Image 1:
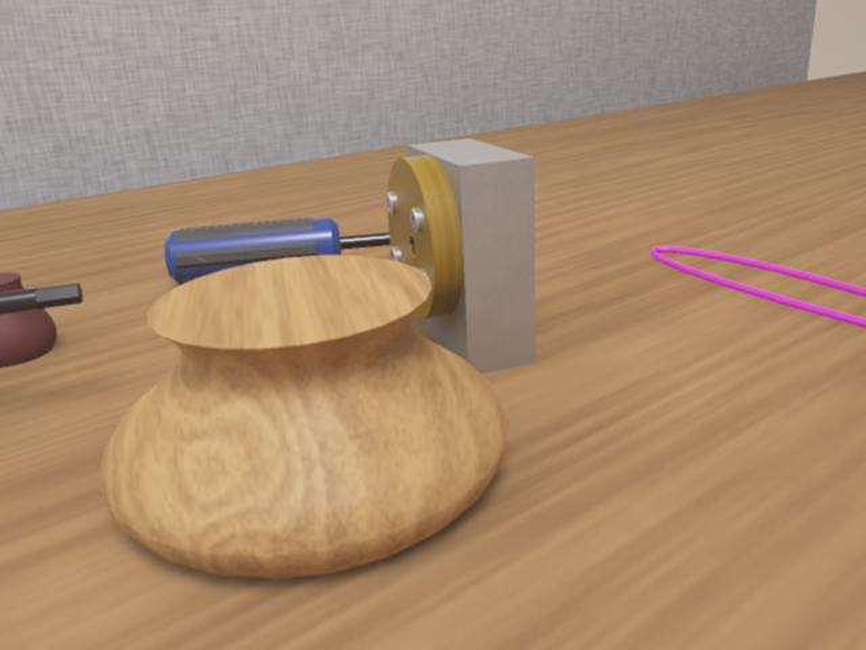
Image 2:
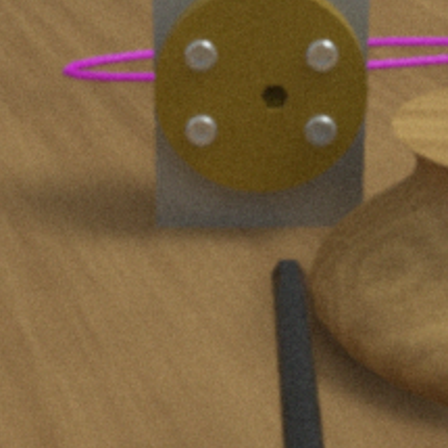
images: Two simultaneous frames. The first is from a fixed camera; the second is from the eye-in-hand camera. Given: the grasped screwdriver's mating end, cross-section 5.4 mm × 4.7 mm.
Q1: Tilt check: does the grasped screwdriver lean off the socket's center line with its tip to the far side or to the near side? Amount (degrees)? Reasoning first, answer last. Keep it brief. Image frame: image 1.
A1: Tip at (81, 292)
10 mm back along its center line: (38, 298)
If it were straight, that would be at (38, 299)
The difference has a component of 0.1 px to the near side
At about 0.9 px/mm, that's 0.1 / 0.9 = 0.1 mm
Its rear end leans asin(0.1 / 10) = 1° that way, so its tip points to the far side
Answer: 1° to the far side
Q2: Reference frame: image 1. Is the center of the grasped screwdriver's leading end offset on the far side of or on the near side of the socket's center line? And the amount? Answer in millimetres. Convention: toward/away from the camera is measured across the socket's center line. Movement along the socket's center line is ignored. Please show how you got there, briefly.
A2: Image 1: tip at (81, 292), socket at (412, 246)
Image 2: tip at (287, 271), socket at (274, 97)
Let g be the gap along the axis, d the offset away from image 1's camera, and s the offset downward in image 1
s ≈ -0.1 mm
In image 1 it looks 84.4 mm out along the axis: 0.97 g + 0.26 d = 84.4
In image 2 it looks 0.0 mm across the axis (right is positive): -0.98 d + 0.19 s = 0.0
Solving: g = 87.0 mm, d = 0.0 mm
Answer: 0.0 mm
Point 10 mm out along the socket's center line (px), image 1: (377, 251)
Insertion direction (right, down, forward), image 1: [0.95, -0.16, 0.26]
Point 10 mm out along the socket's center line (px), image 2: (275, 113)
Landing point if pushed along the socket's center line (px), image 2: (274, 97)
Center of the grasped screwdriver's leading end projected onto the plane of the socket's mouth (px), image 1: (412, 246)
